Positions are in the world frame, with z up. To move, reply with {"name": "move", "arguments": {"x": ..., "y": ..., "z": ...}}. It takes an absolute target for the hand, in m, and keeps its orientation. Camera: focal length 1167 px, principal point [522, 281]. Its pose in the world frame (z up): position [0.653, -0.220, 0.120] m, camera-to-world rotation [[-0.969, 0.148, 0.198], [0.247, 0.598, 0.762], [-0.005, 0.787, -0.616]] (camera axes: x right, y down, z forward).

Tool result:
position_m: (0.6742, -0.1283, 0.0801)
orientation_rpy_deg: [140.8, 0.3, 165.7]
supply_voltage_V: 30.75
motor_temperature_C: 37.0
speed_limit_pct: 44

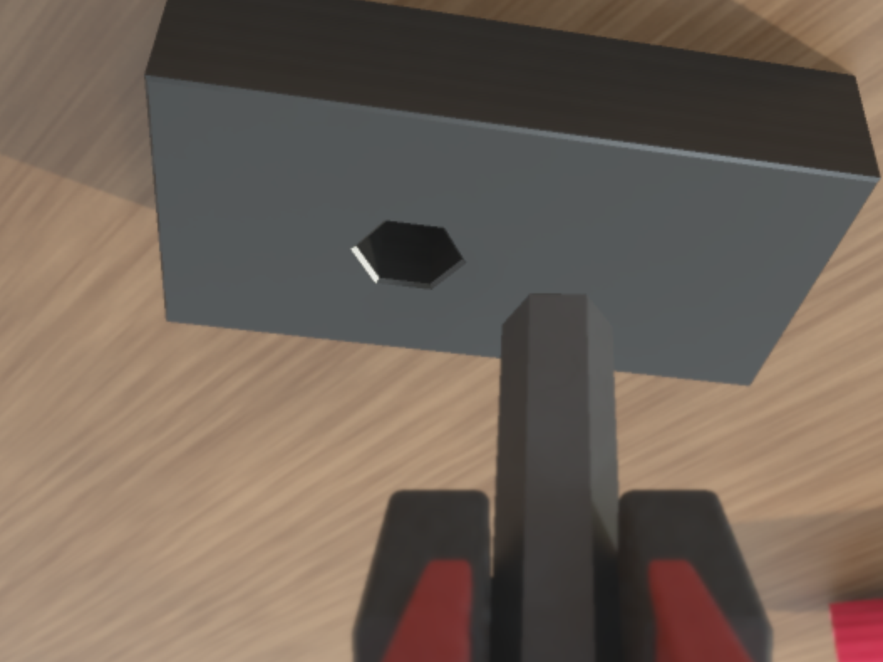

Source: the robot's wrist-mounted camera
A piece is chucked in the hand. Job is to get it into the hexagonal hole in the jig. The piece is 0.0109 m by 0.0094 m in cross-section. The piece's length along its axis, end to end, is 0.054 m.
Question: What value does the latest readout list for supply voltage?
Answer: 30.75 V
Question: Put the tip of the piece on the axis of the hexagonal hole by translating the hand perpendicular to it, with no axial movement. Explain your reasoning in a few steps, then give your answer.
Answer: Now at (0.6742, -0.1283, 0.0801)
Move by (0.0199, 0.0095, 0.0000)
x: 0.6742 + 0.0199 = 0.6941
y: -0.1283 + 0.0095 = -0.1188
z: 0.0801 + 0.0000 = 0.0801
=> {"name": "move", "arguments": {"x": 0.6941, "y": -0.1188, "z": 0.0801}}
